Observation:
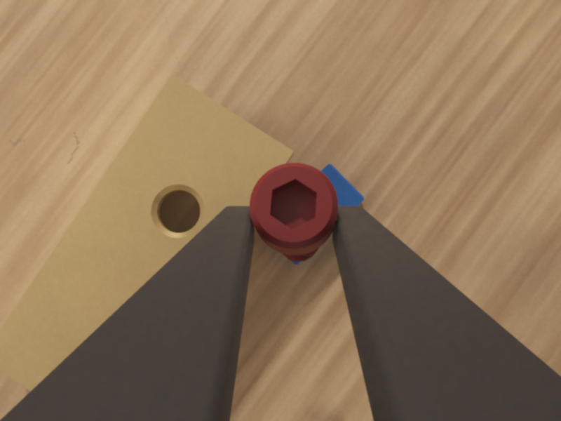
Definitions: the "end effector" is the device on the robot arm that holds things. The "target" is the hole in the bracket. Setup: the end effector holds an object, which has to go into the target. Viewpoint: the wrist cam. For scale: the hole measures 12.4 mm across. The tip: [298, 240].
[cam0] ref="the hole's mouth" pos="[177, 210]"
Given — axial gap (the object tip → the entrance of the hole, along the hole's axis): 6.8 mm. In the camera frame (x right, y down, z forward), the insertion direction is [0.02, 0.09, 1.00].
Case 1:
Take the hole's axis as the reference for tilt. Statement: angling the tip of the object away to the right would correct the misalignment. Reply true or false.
false

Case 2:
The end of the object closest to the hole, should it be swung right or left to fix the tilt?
It should be swung left.

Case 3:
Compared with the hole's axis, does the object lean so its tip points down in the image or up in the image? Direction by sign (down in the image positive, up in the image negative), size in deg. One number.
8

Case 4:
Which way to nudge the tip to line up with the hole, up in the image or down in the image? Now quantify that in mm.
up, 8.6 mm

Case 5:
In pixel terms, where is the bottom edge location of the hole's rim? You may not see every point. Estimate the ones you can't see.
[177, 232]

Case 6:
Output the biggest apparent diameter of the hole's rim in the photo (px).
44 px

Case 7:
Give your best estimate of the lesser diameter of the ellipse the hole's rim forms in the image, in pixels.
43 px

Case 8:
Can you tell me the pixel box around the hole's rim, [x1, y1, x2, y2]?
[156, 189, 199, 232]

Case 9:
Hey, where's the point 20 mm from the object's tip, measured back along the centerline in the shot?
[296, 224]

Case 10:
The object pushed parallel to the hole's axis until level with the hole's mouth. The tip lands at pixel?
[298, 241]

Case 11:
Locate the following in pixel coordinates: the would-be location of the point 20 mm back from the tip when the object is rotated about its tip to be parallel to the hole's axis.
[299, 236]
